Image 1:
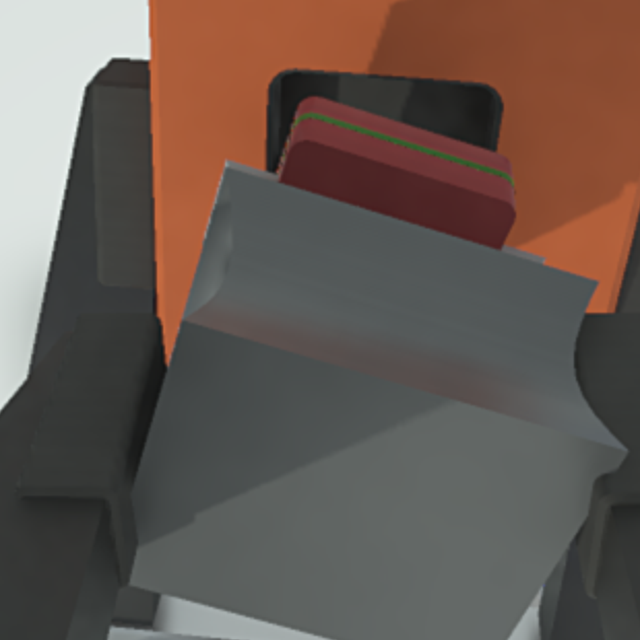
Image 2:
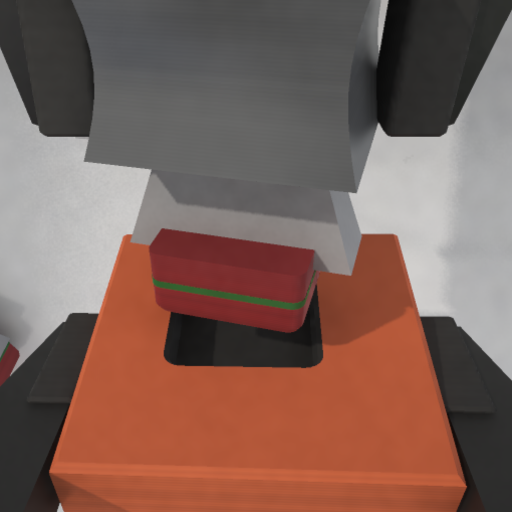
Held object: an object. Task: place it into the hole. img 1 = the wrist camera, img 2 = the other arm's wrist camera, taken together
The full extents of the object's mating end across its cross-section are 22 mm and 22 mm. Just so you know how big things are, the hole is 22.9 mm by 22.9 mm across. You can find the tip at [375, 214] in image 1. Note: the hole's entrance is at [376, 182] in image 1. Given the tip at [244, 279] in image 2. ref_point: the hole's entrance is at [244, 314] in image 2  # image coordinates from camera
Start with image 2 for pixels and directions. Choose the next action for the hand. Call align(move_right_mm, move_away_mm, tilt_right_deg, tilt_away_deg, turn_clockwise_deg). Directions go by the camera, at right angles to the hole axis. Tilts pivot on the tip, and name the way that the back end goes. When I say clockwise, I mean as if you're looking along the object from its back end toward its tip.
align(-0.1, -0.1, 0, 0, -14)

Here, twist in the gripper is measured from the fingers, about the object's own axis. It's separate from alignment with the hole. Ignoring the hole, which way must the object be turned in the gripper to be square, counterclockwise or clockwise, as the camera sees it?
It must be turned counterclockwise in the gripper.

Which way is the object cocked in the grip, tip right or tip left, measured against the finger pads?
right

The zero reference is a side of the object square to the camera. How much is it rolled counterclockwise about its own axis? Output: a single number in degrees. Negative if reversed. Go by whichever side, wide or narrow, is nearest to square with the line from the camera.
-16

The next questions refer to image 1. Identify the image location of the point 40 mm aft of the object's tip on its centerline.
[352, 470]

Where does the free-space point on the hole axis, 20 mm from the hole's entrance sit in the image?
[367, 282]

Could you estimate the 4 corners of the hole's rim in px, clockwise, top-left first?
[274, 73], [499, 90], [469, 280], [268, 263]

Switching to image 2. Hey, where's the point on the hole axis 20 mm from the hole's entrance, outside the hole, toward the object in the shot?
[243, 204]

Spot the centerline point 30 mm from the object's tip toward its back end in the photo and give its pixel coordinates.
[244, 77]

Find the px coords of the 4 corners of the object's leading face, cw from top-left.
[202, 234], [324, 251], [297, 334], [157, 309]

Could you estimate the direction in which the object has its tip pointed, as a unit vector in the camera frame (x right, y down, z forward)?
[0.05, 0.72, 0.70]

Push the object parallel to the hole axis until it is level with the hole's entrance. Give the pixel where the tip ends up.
[245, 314]

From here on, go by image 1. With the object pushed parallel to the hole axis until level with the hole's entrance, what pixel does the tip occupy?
[378, 181]
